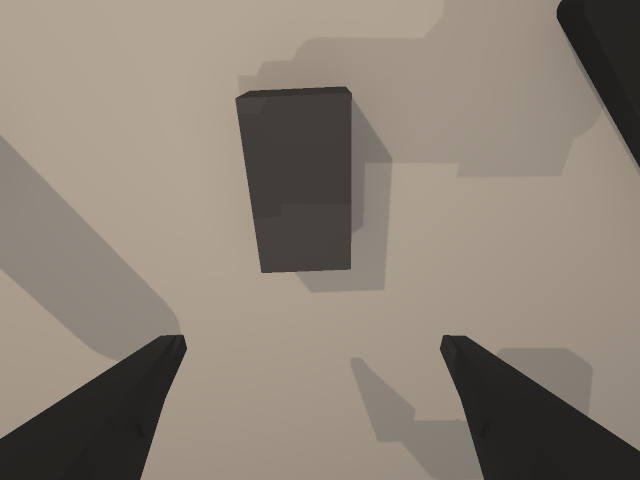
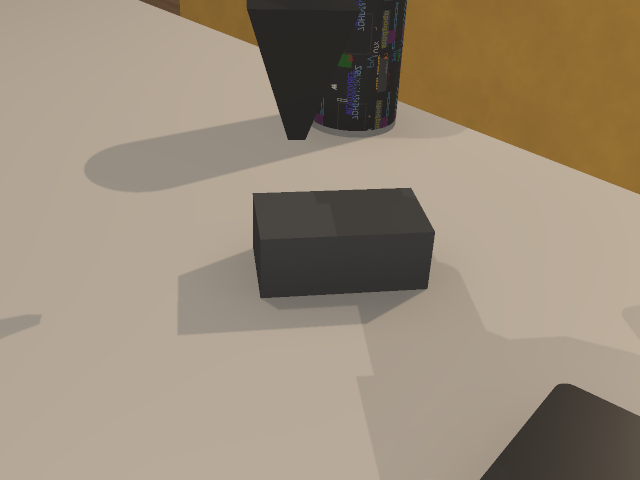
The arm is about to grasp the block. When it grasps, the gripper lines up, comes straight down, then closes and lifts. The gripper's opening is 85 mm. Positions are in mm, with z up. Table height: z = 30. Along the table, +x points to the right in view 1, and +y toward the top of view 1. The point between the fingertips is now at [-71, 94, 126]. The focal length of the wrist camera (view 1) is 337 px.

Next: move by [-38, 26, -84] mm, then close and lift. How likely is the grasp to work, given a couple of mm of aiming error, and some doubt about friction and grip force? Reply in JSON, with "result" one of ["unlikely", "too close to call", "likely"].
{"result": "unlikely"}

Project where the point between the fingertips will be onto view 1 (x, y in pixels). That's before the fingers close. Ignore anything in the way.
[241, 183]

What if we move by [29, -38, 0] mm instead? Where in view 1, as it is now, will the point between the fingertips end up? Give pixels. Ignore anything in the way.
[388, 412]

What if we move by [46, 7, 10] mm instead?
[467, 346]

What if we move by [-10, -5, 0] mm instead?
[285, 352]
